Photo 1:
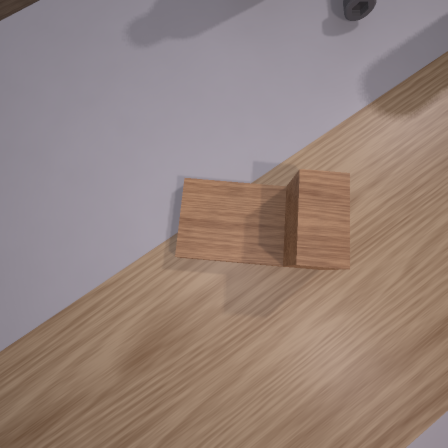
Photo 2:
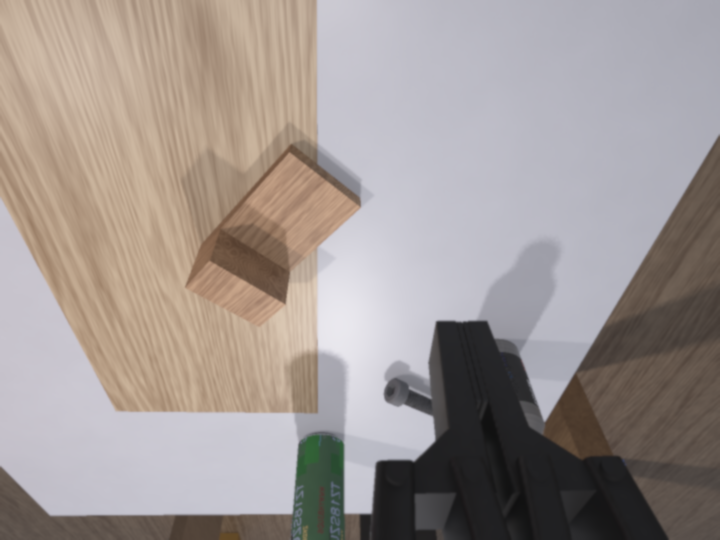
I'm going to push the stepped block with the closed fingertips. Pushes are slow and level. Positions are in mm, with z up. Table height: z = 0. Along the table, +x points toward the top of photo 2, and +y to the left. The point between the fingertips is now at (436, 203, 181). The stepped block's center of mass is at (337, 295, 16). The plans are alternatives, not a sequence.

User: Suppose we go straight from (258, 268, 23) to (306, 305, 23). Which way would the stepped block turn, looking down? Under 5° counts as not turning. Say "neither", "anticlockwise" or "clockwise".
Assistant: clockwise

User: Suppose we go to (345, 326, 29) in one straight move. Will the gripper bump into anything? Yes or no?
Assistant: Yes

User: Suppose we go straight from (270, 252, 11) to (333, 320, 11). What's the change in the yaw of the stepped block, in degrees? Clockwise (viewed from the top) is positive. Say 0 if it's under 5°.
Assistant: 51

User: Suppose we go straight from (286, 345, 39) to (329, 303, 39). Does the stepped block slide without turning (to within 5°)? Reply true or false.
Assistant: true

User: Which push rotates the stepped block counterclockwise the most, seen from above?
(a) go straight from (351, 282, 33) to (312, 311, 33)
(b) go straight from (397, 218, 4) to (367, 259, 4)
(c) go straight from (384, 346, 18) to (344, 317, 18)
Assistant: (c)

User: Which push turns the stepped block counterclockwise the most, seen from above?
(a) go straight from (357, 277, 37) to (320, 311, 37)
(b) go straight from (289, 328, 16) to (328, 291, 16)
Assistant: (b)
